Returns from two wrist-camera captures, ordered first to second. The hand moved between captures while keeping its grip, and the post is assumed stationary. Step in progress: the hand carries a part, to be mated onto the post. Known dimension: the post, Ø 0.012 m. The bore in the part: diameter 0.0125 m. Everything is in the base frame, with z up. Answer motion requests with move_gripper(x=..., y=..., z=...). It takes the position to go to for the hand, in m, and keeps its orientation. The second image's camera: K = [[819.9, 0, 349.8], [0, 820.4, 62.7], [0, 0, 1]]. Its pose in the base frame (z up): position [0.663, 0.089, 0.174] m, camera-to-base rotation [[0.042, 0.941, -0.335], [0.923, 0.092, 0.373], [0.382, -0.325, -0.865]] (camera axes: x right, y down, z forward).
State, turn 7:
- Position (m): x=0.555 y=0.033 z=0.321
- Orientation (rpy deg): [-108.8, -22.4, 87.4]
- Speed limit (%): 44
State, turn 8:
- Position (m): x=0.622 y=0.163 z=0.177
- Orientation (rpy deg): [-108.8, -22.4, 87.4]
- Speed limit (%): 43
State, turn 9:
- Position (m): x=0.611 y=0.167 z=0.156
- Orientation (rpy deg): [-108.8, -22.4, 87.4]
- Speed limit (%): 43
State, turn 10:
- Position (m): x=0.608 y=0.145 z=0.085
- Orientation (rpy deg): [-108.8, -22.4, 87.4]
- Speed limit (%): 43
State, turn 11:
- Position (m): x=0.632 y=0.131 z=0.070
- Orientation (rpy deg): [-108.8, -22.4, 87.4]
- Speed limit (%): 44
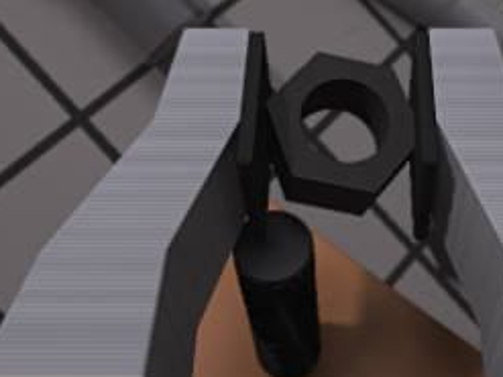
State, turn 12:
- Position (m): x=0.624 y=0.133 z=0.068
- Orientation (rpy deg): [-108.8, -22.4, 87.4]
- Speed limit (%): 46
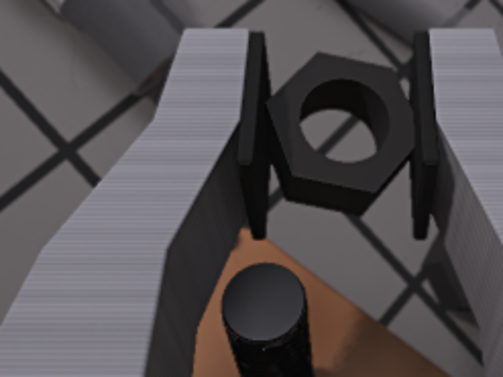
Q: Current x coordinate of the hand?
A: 0.624 m

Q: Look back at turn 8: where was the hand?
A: x=0.622 y=0.163 z=0.177
